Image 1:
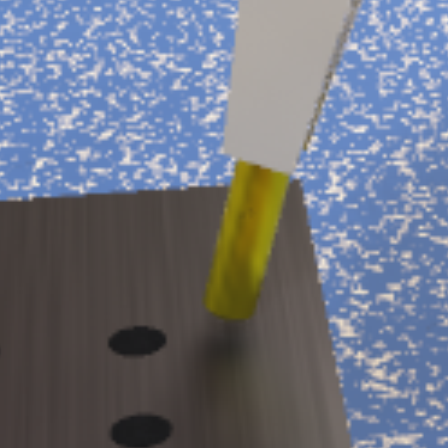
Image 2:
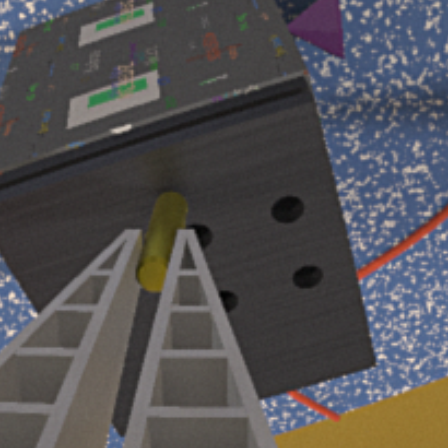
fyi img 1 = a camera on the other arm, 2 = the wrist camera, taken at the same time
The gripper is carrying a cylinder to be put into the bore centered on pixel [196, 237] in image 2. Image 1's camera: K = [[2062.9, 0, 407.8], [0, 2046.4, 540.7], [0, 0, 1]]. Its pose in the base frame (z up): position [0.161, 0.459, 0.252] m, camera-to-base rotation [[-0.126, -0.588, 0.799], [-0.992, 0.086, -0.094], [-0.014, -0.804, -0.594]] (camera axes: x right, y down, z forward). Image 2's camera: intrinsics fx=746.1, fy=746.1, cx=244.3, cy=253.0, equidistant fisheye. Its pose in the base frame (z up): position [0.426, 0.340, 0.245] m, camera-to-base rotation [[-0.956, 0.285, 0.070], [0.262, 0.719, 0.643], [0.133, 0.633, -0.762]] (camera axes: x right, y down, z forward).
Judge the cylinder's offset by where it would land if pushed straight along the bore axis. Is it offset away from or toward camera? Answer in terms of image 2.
Toward
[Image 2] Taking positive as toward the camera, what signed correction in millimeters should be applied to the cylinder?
-14.0 mm
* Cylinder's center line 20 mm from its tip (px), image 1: (255, 200)
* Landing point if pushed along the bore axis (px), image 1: (228, 327)
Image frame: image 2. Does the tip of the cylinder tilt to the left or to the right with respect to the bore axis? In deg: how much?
Right, 7 degrees
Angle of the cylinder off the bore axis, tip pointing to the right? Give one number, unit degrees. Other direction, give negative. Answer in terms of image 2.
7
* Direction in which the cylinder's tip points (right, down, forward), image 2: [0.00, -0.42, 0.91]
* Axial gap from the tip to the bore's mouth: 3.0 mm
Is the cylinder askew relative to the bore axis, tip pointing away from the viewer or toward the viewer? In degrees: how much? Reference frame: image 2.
Away, 15 degrees
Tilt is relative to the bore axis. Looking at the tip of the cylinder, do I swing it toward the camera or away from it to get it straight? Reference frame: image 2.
Toward
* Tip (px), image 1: (227, 311)
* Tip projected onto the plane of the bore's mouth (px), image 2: (171, 199)
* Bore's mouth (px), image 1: (137, 341)
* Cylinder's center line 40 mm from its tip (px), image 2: (155, 272)
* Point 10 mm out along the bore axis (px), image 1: (131, 287)
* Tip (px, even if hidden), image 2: (171, 205)
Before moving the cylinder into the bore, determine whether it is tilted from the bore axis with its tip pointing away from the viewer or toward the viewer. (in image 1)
Toward
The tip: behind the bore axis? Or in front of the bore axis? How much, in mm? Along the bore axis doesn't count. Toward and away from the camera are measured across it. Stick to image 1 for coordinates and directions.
Behind, 2.2 mm
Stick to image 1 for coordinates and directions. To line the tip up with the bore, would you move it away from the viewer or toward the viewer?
Toward
